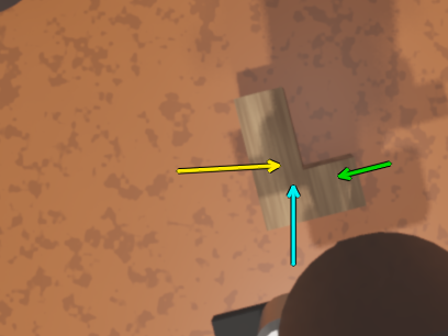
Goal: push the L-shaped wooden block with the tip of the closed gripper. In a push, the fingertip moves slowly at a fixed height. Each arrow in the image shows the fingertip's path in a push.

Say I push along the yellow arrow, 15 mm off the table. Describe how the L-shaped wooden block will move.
It slides along with almost no turn.

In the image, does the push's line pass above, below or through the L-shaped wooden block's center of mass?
Through it

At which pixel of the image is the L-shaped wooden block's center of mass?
(292, 164)

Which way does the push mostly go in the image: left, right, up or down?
right
